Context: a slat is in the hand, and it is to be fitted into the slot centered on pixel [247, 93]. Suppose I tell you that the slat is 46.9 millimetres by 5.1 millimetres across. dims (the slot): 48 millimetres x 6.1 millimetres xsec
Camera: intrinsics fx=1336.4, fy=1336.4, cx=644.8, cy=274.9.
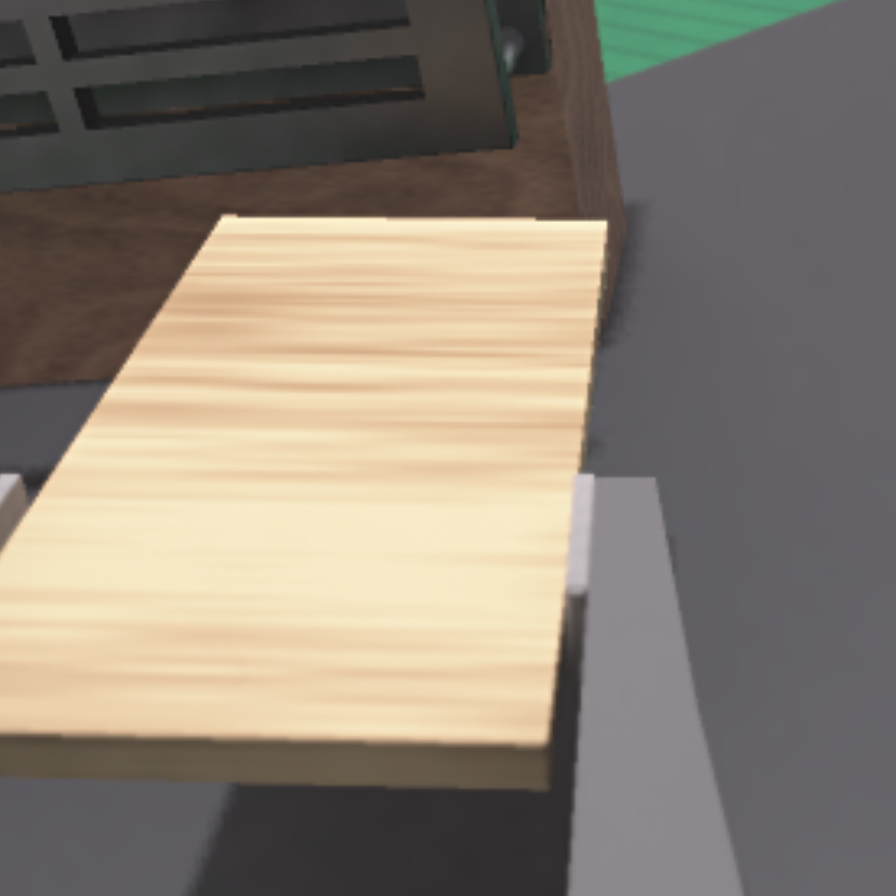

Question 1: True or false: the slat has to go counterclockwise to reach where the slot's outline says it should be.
True.
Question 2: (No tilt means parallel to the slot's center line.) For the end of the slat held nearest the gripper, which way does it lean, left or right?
right
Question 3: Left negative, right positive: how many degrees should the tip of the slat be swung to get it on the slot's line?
3°
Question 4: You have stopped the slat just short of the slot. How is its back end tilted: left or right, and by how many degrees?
Right, 3°
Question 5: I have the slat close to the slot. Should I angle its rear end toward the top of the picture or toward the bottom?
Top
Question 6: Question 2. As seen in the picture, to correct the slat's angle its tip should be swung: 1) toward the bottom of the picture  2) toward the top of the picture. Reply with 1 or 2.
1
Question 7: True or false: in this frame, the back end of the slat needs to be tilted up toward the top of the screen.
True
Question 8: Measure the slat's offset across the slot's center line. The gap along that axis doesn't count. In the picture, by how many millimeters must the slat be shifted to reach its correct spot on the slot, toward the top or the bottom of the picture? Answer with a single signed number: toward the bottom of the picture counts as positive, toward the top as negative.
-10.6 mm
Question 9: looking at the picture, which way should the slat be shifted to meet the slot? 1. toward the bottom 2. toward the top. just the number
2
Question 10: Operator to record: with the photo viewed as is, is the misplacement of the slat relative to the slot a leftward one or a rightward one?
Rightward
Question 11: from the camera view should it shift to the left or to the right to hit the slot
to the left
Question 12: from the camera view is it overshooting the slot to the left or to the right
to the right
